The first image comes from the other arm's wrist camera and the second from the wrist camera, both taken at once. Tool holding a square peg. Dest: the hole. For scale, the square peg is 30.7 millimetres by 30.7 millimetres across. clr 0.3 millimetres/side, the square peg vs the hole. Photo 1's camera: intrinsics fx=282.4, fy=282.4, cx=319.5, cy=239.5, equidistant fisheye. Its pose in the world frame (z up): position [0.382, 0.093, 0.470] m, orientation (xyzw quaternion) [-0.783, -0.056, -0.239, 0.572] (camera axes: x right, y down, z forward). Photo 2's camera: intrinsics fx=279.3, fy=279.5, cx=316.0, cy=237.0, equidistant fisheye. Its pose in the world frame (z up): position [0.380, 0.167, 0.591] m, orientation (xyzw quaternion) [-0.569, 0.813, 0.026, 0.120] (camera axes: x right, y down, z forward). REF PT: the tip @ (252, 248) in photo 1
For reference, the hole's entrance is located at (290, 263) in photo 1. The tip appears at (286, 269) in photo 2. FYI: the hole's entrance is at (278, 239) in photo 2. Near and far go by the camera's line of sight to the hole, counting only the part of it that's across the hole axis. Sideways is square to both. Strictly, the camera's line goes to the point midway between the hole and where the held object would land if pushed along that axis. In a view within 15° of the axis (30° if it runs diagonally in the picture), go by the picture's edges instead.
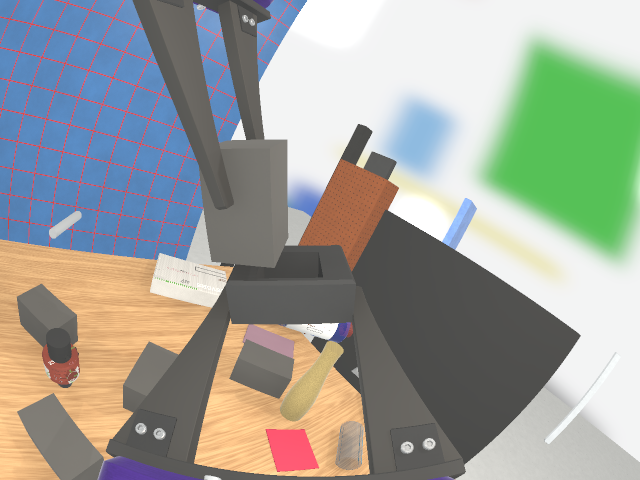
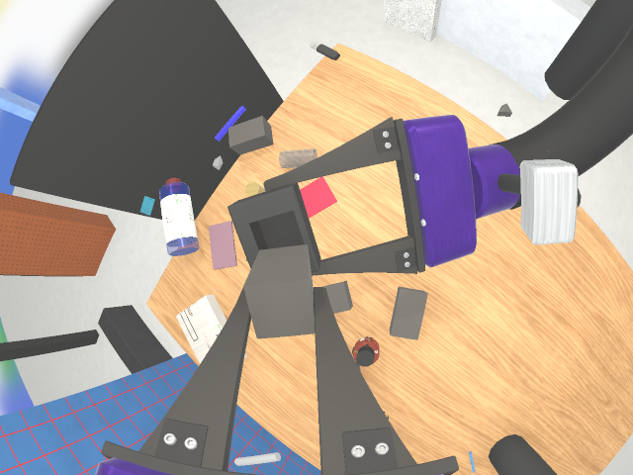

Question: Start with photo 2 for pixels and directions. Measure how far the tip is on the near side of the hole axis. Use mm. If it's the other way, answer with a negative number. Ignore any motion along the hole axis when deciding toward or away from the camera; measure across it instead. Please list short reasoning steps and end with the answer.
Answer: Photo 2: tip at (286, 269), hole at (278, 239)
Photo 1: tip at (252, 248), hole at (290, 263)
Let g be the gap along the axis, d the offset away from photo 2's camera, and s the offset to the right in photo 2
s ≈ 13.5 mm
In photo 2 it looks 14.1 mm out along the axis: 0.38 g + 0.92 d - 0.09 s = 14.1
In photo 1 it looks 7.7 mm out along the axis: 0.91 g + 0.29 d - 0.3 s = 7.7
Solving: g = 8.8 mm, d = 13.0 mm
So: -13.0
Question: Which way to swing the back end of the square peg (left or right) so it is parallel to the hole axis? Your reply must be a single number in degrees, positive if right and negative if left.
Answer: -5
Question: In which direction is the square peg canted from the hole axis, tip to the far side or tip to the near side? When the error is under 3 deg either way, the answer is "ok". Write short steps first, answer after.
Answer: Tip at (286, 269)
50 mm back along its center line: (281, 309)
If it were straight, that would be at (270, 312)
The difference has a component of 6.4 px to the near side
At about 1.65 px/mm, that's 6.4 / 1.65 = 3.9 mm
Its back end leans asin(3.9 / 50) = 4° that way, so its tip points to the far side
So: Far side
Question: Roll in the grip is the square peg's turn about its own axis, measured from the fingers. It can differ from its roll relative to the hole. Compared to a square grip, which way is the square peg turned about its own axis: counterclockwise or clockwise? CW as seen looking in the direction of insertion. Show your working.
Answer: Across its tip, its midline runs from (263, 272) to (310, 266)
Square in the fingers, that would run from (263, 269) to (310, 269)
So it's rolled about 8° counterclockwise
So: Counterclockwise
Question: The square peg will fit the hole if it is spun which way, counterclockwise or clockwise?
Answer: counterclockwise
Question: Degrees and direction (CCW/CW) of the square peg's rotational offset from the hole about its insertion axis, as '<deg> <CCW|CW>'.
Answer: 10 CW
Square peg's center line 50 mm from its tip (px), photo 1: (245, 146)
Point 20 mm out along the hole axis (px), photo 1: (289, 226)
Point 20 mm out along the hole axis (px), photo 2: (271, 250)
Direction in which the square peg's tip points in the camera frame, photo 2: [-0.04, -0.28, 0.96]
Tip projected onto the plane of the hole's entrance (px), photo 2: (289, 264)
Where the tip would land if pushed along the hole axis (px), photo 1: (253, 265)
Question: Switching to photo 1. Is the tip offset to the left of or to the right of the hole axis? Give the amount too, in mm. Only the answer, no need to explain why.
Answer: Left, 18.7 mm
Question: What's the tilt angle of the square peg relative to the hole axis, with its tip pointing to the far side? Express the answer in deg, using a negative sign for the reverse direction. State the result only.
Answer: 6
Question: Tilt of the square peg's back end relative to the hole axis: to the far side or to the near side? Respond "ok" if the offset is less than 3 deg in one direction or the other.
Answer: Near side
